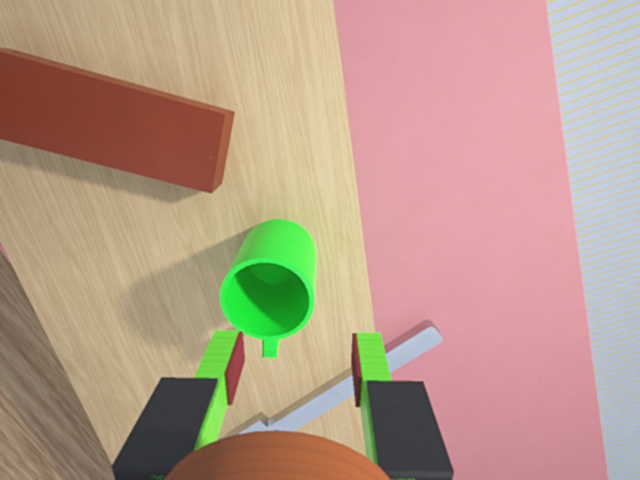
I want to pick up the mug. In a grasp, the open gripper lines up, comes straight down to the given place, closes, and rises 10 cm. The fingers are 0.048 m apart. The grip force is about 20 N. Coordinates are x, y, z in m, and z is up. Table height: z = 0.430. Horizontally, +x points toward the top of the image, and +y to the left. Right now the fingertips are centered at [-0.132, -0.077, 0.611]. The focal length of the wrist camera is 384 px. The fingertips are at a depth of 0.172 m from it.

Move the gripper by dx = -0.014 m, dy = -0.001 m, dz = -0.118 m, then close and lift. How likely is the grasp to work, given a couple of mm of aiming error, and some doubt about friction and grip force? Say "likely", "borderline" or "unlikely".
borderline

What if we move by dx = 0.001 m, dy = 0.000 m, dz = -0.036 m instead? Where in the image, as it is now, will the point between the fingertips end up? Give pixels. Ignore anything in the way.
[302, 301]

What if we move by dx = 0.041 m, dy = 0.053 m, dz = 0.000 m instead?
[167, 262]
